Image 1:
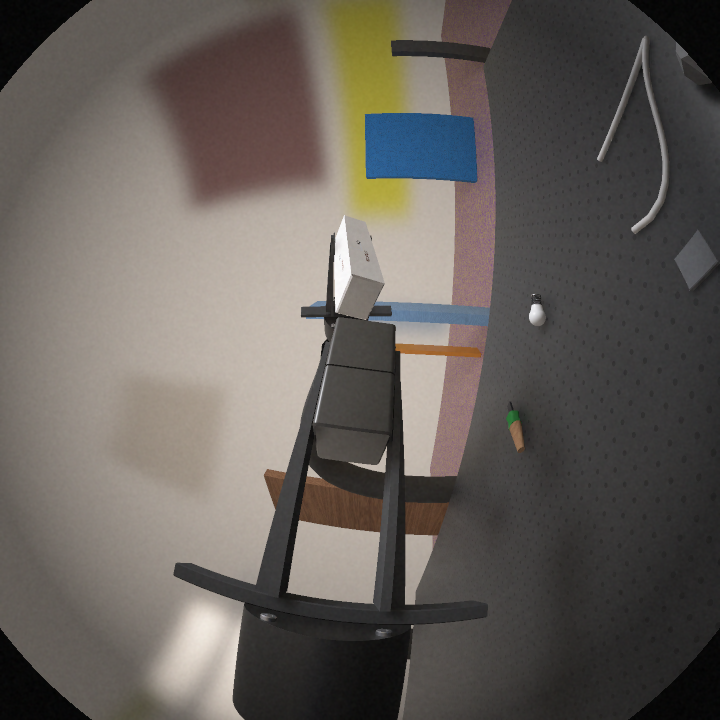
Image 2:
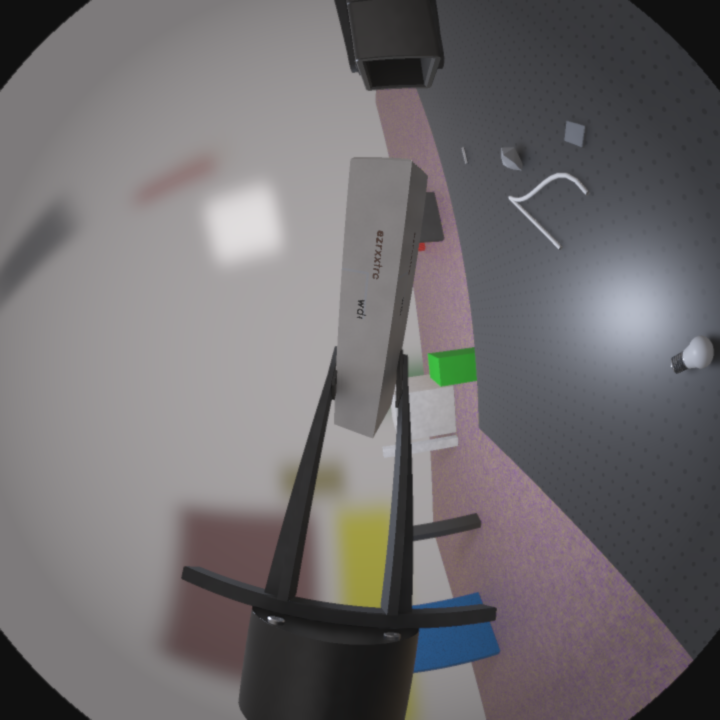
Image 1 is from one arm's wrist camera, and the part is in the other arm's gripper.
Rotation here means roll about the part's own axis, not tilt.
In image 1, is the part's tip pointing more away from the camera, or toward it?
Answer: toward

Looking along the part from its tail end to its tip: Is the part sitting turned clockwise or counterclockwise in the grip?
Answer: counterclockwise

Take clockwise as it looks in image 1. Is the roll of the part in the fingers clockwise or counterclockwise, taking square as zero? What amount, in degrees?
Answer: clockwise, 18.0°
